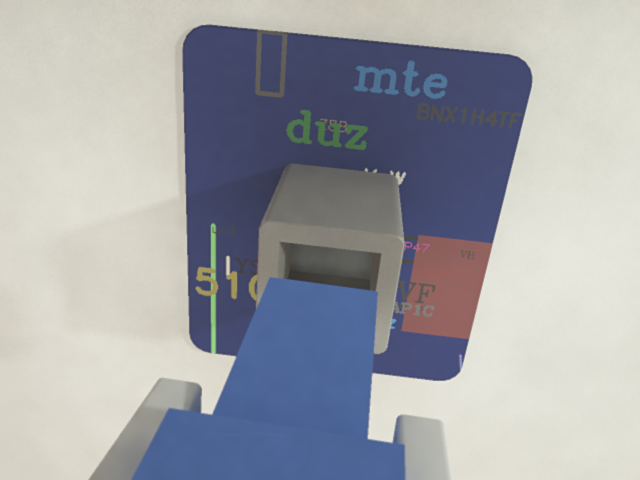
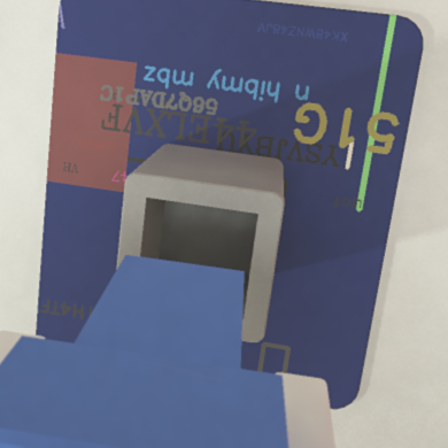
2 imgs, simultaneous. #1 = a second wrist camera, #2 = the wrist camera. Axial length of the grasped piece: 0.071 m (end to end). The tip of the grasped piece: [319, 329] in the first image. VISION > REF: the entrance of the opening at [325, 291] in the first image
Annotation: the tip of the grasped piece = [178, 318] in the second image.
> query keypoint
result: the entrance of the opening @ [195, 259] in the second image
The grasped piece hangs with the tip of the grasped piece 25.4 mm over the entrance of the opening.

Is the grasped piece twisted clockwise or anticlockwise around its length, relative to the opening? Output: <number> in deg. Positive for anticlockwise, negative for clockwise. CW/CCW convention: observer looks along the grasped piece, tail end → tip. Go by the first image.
0
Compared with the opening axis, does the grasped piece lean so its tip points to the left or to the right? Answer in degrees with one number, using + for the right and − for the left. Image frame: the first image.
2
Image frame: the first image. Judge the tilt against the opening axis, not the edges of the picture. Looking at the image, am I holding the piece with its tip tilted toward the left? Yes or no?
No
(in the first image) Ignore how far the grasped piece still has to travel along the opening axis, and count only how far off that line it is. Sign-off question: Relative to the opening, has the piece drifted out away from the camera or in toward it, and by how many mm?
In toward the camera, 5 mm
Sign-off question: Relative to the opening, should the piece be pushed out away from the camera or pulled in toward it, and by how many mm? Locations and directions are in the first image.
Out away from the camera, 5 mm
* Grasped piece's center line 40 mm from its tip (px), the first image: [290, 458]
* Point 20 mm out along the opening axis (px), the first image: [319, 332]
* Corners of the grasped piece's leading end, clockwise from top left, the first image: [269, 276], [378, 291], [365, 378], [265, 363]
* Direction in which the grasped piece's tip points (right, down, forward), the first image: [0.13, -0.43, 0.89]
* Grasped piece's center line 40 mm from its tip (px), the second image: [149, 427]
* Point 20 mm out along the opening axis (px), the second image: [183, 288]
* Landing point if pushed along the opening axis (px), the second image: [193, 277]
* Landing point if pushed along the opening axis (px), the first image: [327, 276]
